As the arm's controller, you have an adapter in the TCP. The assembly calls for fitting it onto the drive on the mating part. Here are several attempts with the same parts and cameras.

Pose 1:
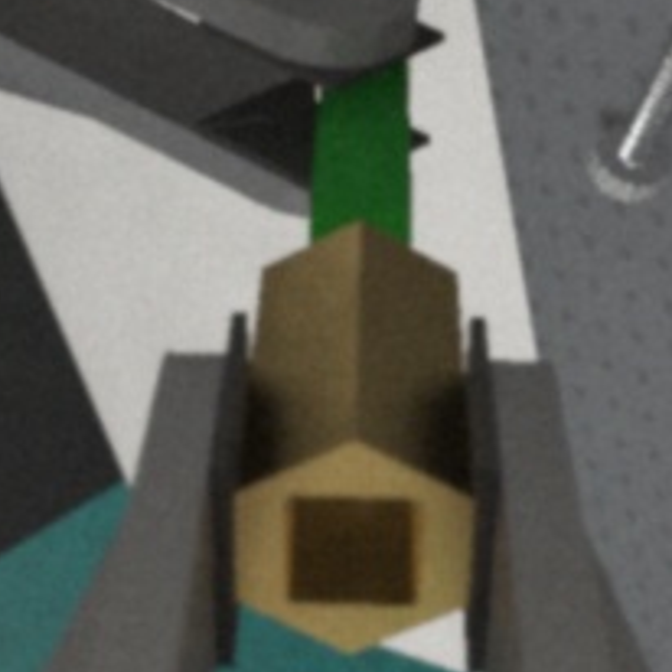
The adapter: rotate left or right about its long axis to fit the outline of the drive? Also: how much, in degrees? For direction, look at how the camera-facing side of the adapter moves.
0.0°
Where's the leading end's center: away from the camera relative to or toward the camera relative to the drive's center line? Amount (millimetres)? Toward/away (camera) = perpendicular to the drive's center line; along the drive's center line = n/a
0 mm
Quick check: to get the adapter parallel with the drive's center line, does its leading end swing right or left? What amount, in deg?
0.0°

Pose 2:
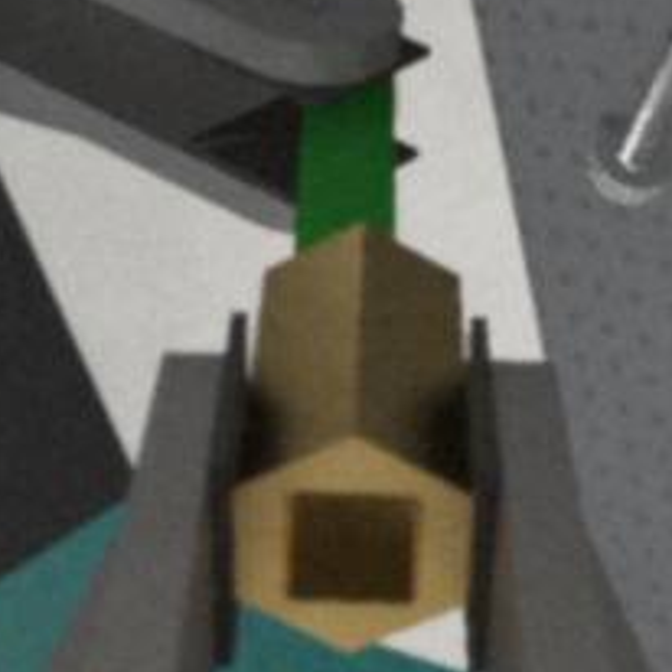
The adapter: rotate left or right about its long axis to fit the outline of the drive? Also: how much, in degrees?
Left, 1.4°
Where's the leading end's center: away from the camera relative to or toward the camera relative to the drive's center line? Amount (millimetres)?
Toward, 1 mm
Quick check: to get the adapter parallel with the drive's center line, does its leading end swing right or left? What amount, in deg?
Left, 0.6°

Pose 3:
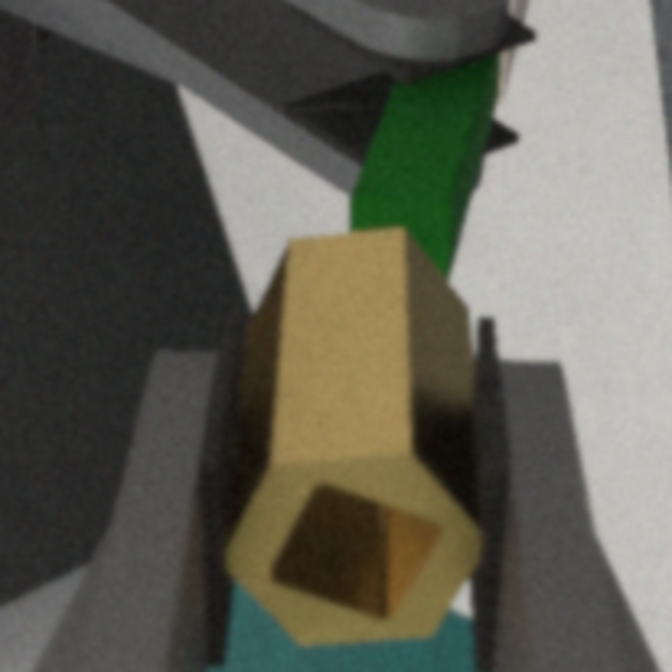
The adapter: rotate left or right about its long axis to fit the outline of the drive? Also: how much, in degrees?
Left, 22.7°
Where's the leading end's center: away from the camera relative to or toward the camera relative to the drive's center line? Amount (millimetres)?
Away, 1 mm
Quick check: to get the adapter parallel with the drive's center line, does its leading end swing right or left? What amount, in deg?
Right, 9.4°

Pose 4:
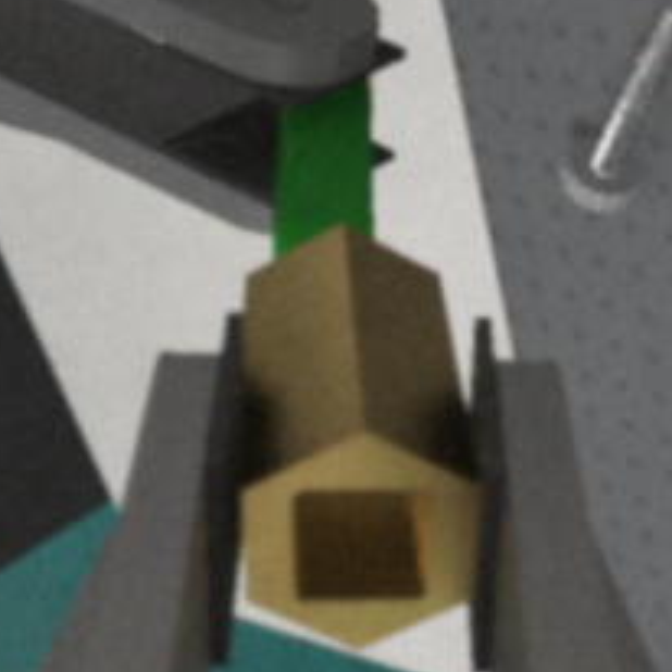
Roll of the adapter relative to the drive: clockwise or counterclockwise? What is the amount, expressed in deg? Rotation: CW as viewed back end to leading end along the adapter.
Clockwise, 0.9°
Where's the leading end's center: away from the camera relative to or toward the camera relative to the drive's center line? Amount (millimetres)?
Toward, 1 mm
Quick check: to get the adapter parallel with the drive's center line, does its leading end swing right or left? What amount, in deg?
Right, 2.8°

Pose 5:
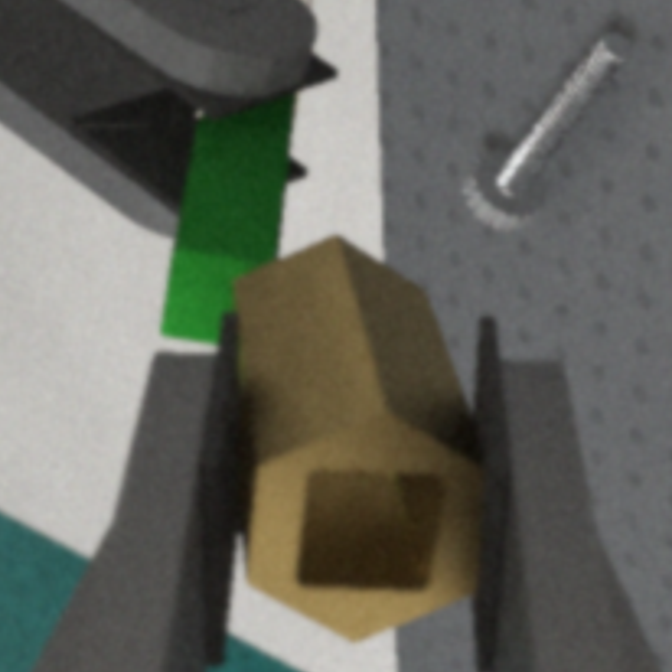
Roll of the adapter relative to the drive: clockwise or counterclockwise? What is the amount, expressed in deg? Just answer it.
Counterclockwise, 3.6°
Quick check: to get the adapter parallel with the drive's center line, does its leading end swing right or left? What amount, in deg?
Right, 6.8°

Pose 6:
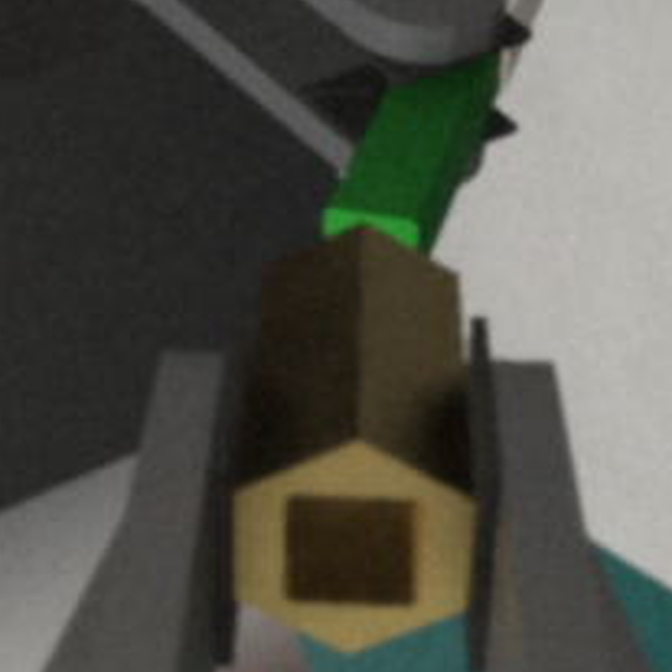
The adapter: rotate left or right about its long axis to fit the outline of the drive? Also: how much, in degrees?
Left, 1.2°
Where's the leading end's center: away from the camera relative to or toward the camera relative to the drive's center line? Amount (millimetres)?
Toward, 10 mm
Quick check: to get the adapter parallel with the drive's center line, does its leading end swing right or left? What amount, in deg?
Right, 11.5°

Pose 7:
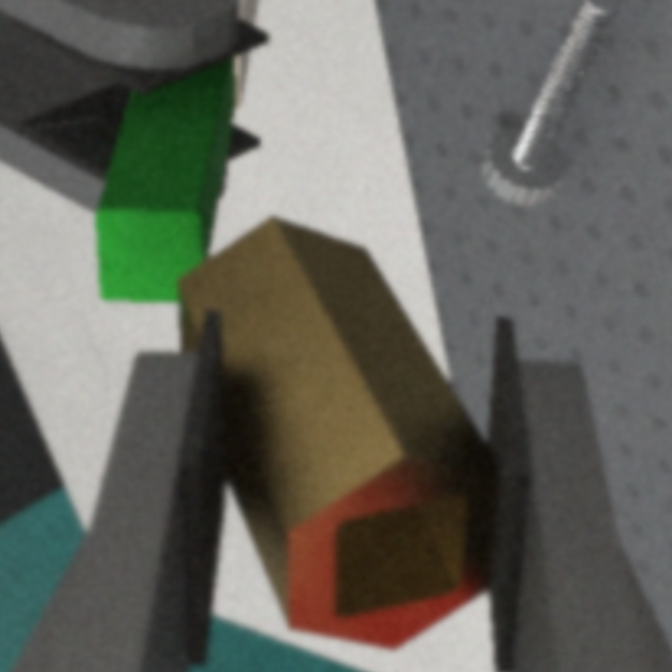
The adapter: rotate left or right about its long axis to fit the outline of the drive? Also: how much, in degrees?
Right, 1.2°
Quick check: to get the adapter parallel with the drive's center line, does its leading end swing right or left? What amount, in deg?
Right, 20.1°

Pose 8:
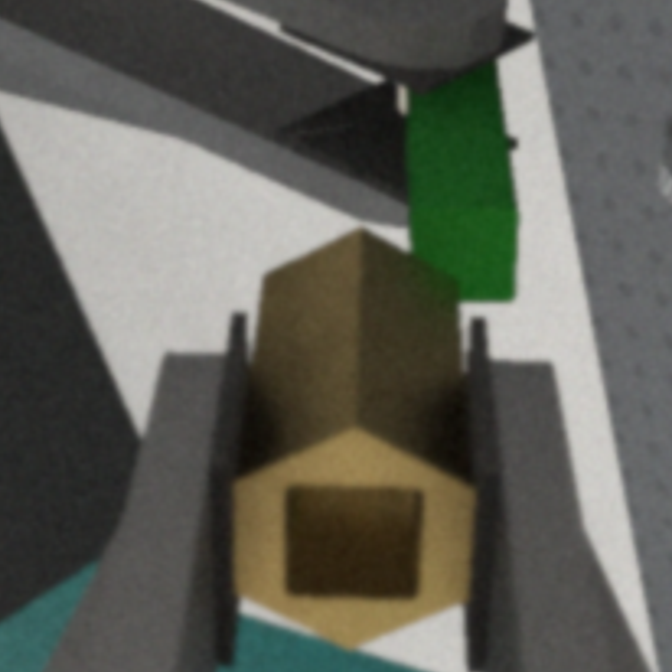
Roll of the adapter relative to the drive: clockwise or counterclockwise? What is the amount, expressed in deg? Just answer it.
Clockwise, 1.6°
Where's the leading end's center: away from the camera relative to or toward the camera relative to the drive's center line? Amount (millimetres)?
Away, 4 mm
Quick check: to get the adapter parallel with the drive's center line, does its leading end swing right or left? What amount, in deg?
0.0°
